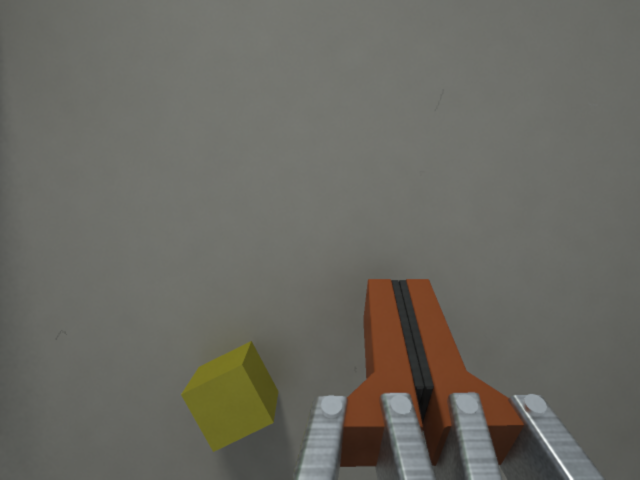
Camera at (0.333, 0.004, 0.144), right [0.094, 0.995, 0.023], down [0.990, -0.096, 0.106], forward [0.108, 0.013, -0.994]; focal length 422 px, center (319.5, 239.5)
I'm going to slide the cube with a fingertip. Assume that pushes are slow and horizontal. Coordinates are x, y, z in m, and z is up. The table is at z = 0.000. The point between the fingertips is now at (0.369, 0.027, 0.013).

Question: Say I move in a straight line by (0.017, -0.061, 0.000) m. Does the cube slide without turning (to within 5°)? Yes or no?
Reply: No
